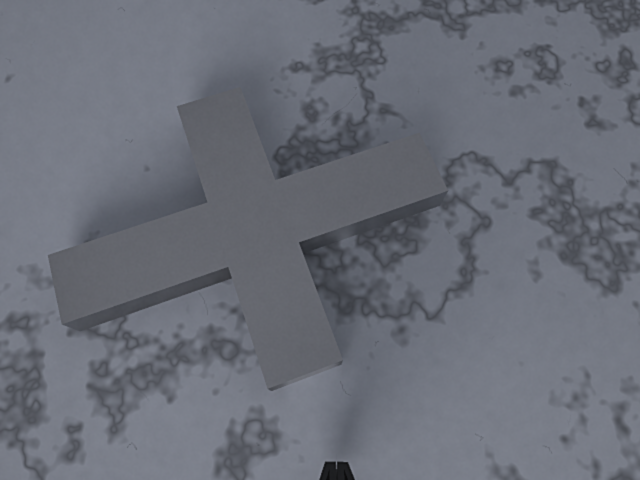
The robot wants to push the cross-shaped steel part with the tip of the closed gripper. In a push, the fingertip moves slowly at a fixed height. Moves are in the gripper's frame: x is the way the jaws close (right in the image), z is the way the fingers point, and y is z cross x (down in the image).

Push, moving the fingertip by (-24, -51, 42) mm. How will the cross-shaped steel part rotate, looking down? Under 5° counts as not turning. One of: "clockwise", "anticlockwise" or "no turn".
no turn
